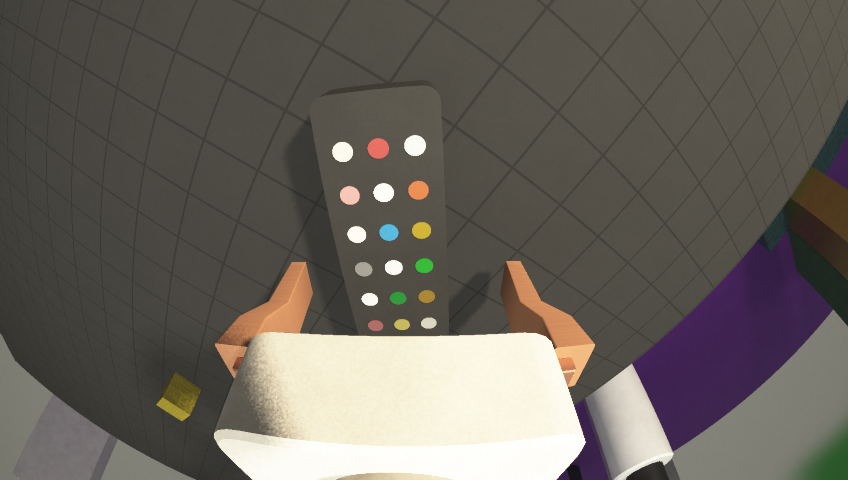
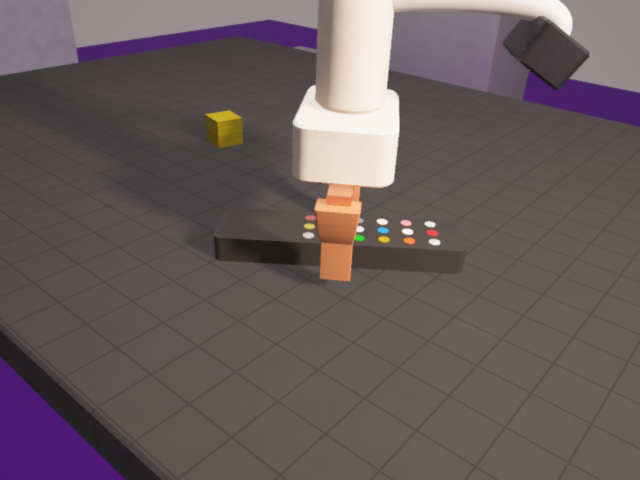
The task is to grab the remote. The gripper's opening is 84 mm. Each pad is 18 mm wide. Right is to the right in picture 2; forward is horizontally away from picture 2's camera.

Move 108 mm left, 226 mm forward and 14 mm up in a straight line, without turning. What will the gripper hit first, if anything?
The remote
